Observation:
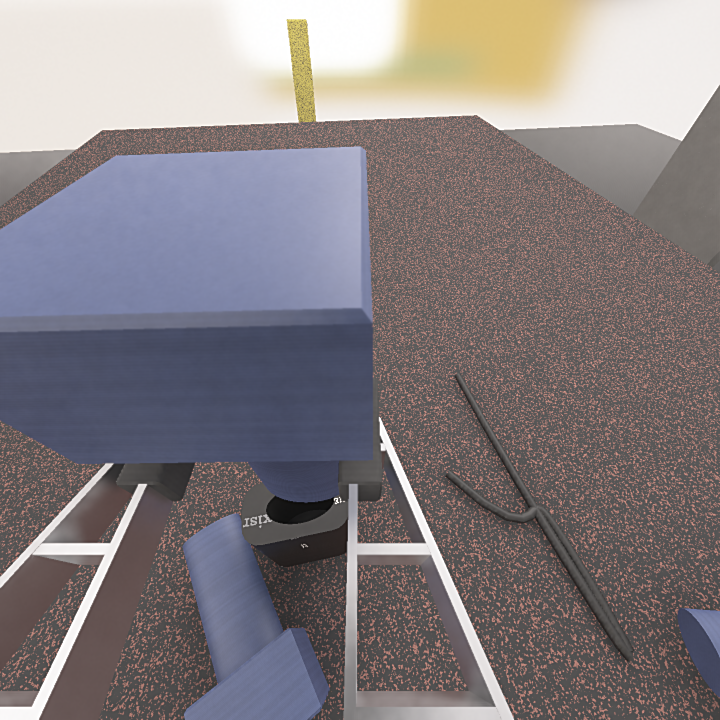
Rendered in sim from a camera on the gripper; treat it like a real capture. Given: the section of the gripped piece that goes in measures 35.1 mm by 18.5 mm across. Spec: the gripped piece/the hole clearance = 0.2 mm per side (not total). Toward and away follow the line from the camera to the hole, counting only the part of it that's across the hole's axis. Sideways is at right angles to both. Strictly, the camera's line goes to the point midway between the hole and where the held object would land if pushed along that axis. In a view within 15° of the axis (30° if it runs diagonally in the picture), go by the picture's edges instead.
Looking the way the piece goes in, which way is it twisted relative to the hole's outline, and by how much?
Clockwise, 11°

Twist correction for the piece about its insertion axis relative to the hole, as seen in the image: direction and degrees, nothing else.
counterclockwise 11°

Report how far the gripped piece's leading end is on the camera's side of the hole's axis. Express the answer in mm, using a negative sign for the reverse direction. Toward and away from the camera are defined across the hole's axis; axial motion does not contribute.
8.5

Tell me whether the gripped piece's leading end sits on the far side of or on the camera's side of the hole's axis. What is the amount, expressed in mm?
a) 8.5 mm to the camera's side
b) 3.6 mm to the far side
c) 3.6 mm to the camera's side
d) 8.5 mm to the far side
a

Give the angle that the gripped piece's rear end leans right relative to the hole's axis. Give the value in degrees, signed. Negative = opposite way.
-1

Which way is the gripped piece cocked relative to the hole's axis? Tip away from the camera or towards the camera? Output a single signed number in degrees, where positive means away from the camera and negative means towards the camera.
-1
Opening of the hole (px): (300, 503)
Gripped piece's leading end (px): (308, 477)
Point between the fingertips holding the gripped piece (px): (276, 390)
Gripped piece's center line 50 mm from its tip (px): (280, 409)
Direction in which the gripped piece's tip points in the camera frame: [0.03, 0.65, 0.76]
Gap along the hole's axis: 48.2 mm
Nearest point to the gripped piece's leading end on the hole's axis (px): (283, 467)
